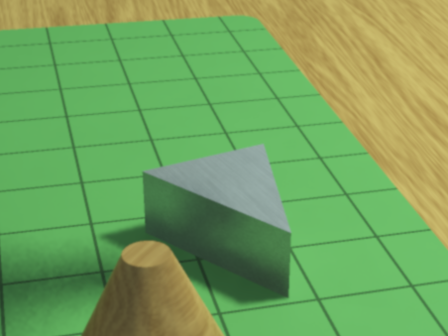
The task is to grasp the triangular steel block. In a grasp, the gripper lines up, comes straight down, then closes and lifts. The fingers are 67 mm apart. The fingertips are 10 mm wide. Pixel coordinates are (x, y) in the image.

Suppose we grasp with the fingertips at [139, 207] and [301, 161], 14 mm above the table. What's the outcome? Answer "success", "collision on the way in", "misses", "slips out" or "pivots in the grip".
success
